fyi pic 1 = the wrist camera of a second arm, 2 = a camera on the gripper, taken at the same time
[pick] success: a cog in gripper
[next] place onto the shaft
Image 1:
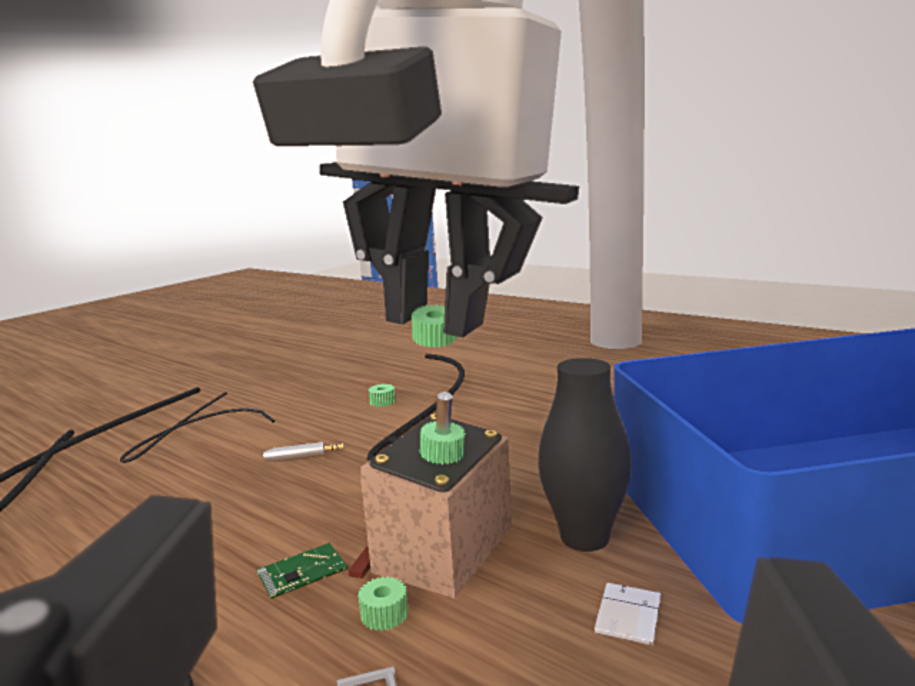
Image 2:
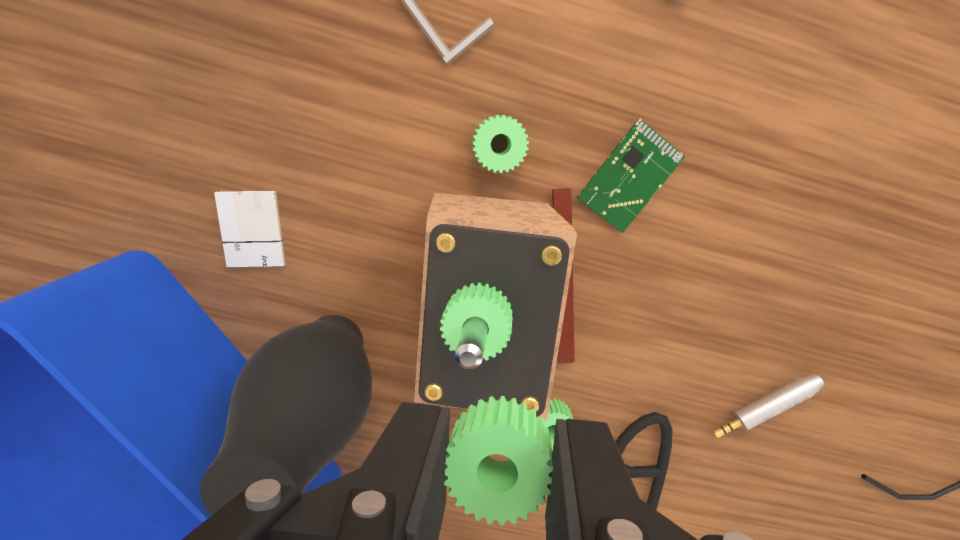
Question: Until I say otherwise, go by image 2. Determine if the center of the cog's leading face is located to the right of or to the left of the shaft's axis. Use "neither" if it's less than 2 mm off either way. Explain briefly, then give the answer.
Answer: Leading end at (501, 443), shaft at (468, 359)
Gap along the axis ≈ 24.8 mm
Pushed straight on, it lands at (505, 386)
Its miss has a component of 41.3 px right
Scale that way ≈ 3.78 px/mm
Offset = 41.3 / 3.78 = 10.9 mm
Answer: Right
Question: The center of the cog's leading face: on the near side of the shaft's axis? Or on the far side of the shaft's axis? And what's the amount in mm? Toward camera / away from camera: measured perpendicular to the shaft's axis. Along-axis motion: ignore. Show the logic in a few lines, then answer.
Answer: Image 2: leading end at (501, 443), shaft at (468, 359)
Image 1: leading end at (434, 336), shaft at (445, 393)
Let g be the gap along the axis, d the offset away from image 2's camera, and s the offset to the right in image 2
s ≈ 10.9 mm
In image 2 it looks 15.9 mm out along the axis: 0.46 g + 0.89 d - 0.08 s = 15.9
In image 1 it looks 27.0 mm out along the axis: 0.91 g + 0.37 d + 0.21 s = 27.0
Solving: g = 24.7 mm, d = 6.1 mm
Answer: Far side, 6.1 mm
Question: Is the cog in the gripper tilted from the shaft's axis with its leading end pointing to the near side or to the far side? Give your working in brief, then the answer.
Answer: If it were straight, the cog would be seen about 36° from end-on
It's seen about 27° from end-on
Its back end leans 36 - 27 = 9° to the near side, so its leading end points to the far side
Answer: Far side
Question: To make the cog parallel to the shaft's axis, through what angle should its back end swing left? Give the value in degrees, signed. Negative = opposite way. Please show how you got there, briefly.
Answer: Leading end at (501, 443)
10 mm back along its center line: (498, 468)
If it were straight, that would be at (498, 474)
The difference has a component of 1.8 px left
At about 5.06 px/mm, that's 1.8 / 5.06 = 0.4 mm
Its back end leans asin(0.4 / 10) = 2° that way, so its leading end points right
Answer: -2
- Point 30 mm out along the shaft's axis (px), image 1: (448, 335)
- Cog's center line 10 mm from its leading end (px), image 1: (434, 318)
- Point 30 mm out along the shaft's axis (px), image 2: (451, 424)
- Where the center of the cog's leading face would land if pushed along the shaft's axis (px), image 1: (432, 383)
